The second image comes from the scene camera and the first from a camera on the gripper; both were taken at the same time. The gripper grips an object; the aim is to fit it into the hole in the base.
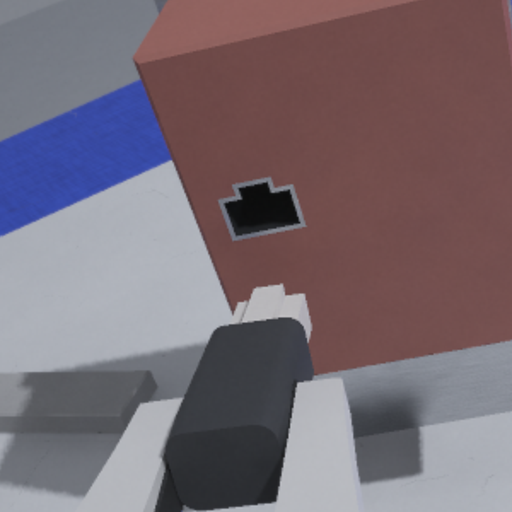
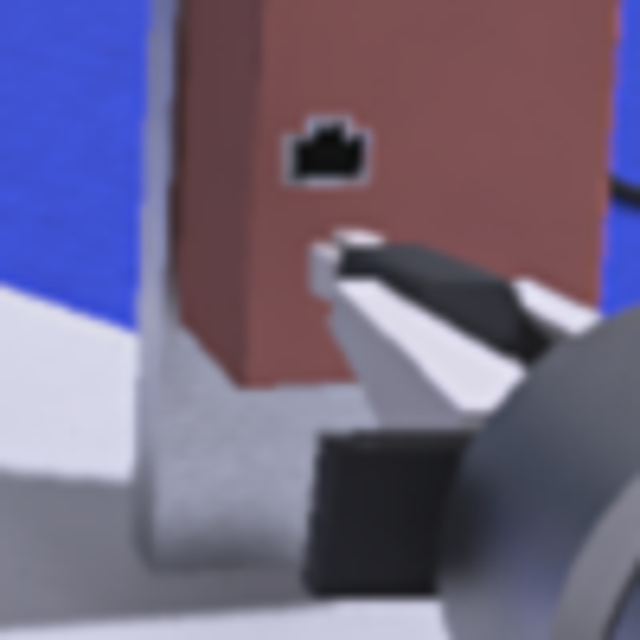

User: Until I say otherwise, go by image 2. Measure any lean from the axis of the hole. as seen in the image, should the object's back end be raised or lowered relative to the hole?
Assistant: it should be lowered.
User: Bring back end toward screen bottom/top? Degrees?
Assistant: Toward screen bottom, 10°
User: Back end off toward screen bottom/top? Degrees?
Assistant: Toward screen top, 10°
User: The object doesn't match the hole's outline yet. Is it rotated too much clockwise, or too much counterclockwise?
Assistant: It's rotated too much clockwise.
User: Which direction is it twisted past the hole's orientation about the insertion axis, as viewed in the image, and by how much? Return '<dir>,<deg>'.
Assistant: clockwise,3
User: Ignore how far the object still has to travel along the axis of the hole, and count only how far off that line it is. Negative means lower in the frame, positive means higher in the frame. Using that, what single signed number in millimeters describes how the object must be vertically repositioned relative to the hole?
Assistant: +13.9 mm
